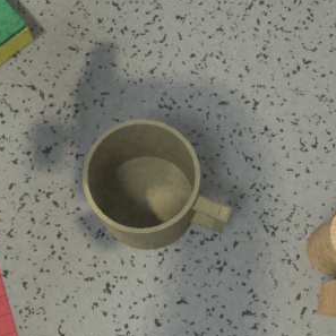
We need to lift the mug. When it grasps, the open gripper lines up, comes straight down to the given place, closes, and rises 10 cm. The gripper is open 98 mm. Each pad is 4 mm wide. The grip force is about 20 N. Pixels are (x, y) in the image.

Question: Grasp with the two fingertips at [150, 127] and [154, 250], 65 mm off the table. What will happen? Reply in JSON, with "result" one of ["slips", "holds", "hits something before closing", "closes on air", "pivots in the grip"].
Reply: {"result": "holds"}
